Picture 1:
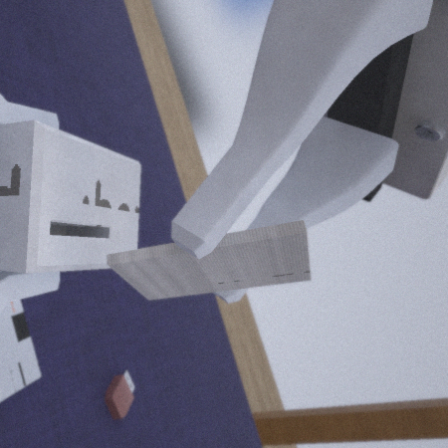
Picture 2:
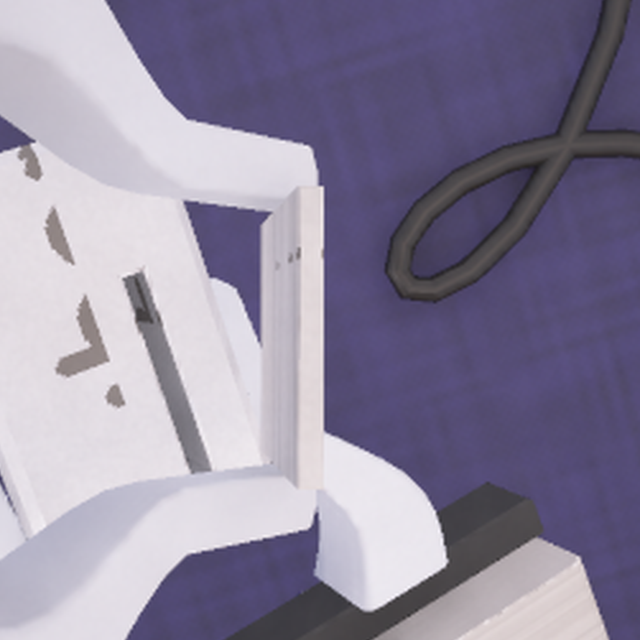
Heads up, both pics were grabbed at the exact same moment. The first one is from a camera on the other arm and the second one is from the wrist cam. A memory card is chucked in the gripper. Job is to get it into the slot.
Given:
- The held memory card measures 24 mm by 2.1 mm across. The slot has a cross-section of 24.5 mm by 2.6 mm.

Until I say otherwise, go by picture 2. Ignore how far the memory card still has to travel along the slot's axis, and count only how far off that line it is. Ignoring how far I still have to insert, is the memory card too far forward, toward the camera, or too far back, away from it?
It's too far back.

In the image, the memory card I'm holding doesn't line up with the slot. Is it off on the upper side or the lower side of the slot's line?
upper

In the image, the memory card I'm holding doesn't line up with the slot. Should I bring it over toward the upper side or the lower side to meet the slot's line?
lower

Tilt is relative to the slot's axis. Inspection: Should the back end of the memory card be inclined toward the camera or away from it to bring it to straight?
The back end should be inclined 15.6° away from the camera.

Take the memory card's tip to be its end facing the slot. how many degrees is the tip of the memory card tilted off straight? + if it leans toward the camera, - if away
-15.6°

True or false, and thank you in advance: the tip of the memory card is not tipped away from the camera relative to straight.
False

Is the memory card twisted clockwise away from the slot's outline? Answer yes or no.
Yes

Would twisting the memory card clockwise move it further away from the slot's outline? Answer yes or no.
Yes
